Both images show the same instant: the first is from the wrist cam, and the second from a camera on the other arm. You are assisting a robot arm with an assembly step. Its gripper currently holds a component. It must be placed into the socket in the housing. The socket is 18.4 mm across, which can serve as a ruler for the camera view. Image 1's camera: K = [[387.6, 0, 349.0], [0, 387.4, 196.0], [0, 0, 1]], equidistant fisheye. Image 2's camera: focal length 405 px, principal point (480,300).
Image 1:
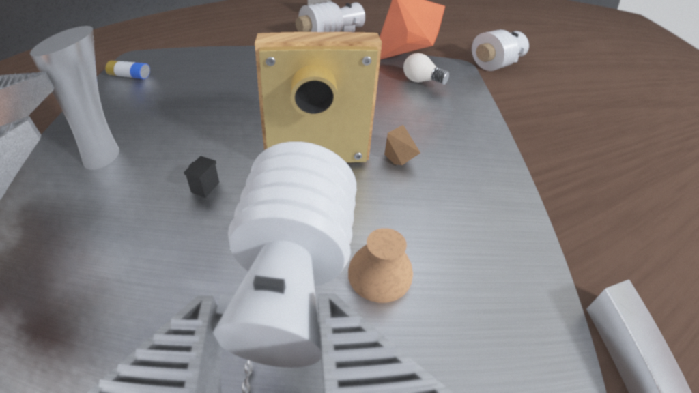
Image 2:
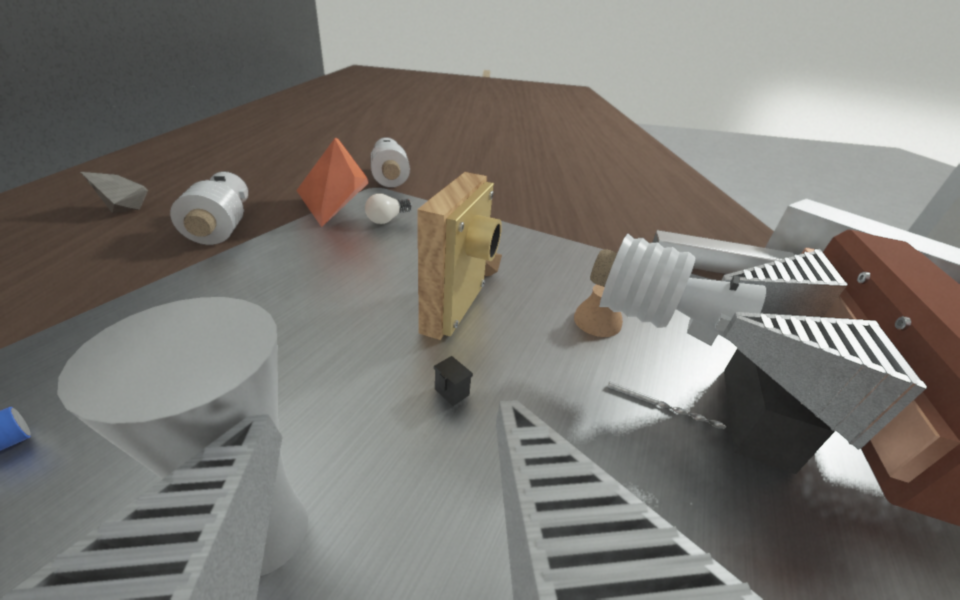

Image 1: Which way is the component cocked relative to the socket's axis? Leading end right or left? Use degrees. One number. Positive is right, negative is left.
10
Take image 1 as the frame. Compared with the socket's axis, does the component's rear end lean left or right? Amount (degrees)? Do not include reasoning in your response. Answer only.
10° left
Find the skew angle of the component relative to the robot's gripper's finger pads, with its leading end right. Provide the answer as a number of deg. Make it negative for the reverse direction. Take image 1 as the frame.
10
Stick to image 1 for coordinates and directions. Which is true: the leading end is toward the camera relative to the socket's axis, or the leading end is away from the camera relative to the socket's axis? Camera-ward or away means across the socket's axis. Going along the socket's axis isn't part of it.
toward
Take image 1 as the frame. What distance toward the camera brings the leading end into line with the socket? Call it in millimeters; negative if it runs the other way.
-1.6
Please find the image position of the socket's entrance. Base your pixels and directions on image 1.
(314,97)
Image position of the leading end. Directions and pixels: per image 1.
(306,167)
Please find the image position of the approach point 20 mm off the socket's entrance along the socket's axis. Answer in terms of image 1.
(315,119)
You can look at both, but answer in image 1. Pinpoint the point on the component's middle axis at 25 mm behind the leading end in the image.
(295,217)
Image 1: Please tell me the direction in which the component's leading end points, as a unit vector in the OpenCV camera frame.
[0.08, -0.70, 0.71]
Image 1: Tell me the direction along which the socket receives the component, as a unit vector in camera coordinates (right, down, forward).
[-0.10, -0.70, 0.71]
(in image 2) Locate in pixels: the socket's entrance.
(495,240)
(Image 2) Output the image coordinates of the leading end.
(595,265)
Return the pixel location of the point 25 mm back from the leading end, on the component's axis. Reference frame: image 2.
(645,281)
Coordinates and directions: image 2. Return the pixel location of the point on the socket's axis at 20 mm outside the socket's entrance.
(530,248)
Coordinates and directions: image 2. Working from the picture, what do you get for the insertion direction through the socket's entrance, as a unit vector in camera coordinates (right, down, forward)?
[-0.94, -0.25, 0.22]
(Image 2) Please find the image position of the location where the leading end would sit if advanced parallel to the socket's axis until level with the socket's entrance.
(493,241)
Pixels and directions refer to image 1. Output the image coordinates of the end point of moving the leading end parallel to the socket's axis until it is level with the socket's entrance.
(305,95)
